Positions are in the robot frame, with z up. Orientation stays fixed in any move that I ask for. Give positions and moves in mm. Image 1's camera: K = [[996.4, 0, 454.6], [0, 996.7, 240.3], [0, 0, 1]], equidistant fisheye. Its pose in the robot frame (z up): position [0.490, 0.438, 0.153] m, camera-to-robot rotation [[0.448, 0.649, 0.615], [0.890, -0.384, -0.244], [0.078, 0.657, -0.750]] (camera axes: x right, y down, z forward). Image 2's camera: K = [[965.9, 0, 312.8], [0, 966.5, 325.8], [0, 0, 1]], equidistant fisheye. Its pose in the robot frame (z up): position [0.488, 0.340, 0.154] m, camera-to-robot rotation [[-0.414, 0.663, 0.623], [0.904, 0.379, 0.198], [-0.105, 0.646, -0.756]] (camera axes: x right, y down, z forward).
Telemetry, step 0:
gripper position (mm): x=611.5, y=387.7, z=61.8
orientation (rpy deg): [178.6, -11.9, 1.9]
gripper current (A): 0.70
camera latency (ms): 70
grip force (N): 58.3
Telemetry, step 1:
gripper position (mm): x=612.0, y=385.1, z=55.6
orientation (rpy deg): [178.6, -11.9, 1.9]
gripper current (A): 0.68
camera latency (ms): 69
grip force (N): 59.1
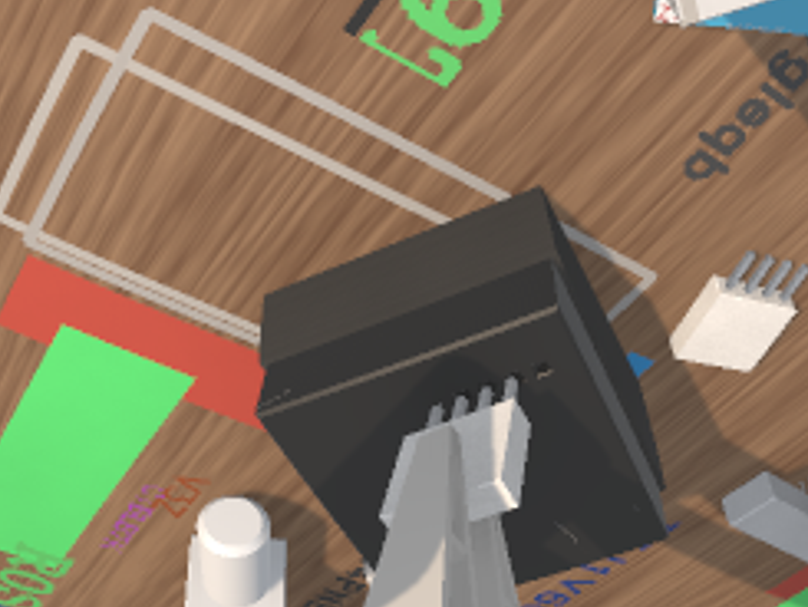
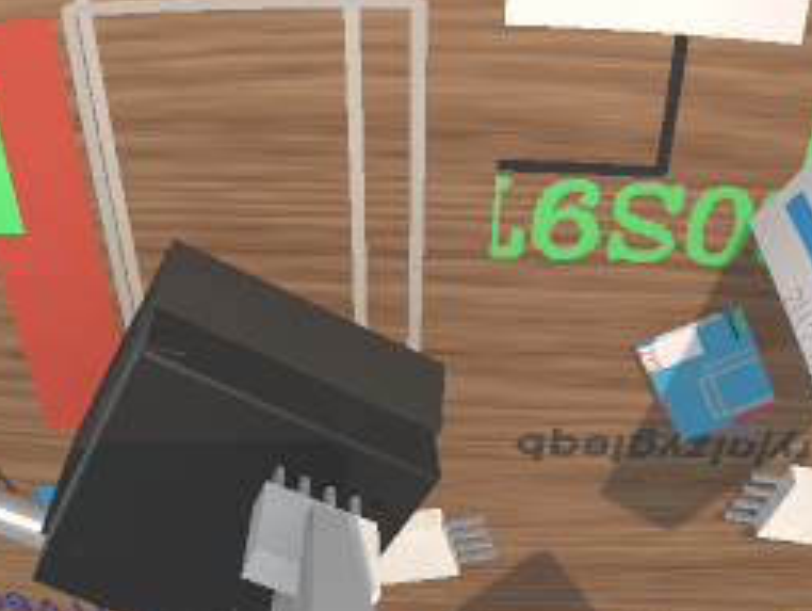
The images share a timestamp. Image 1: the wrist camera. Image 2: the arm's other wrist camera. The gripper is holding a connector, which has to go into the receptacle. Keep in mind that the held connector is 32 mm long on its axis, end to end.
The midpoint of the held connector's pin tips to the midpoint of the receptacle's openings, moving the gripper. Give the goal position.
x=612.6, y=390.4, z=54.7

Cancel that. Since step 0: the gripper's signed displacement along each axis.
x=0.5, y=-2.6, z=-6.2

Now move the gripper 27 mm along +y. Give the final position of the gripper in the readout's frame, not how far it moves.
x=612.0, y=412.1, z=55.6
